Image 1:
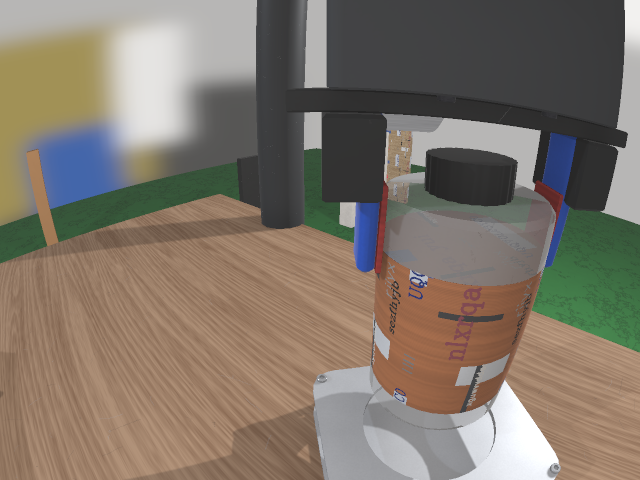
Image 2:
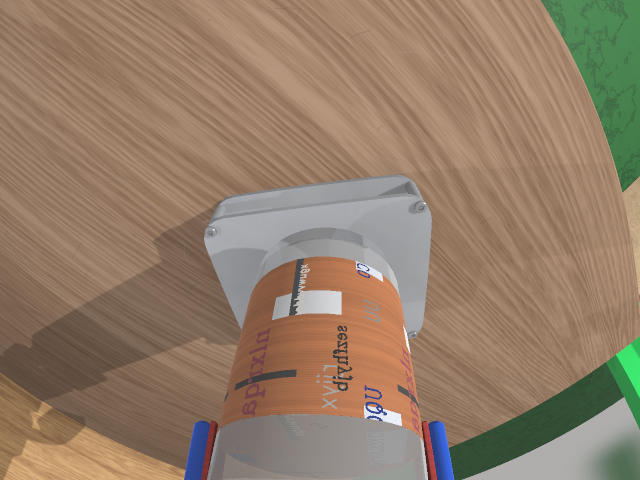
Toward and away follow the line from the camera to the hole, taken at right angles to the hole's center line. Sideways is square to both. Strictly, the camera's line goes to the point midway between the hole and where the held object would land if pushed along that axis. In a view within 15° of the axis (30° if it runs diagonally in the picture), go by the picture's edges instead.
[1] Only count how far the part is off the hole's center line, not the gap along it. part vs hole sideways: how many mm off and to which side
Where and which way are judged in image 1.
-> 5.4 mm, left
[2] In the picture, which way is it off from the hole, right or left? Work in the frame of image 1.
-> left
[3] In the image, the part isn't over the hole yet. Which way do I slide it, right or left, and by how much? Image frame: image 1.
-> Right, 5.4 mm
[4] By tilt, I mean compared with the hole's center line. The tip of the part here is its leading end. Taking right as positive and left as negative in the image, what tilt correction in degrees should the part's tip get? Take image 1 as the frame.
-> -2°
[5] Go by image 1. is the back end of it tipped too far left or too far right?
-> left
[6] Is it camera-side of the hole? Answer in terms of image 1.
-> No.
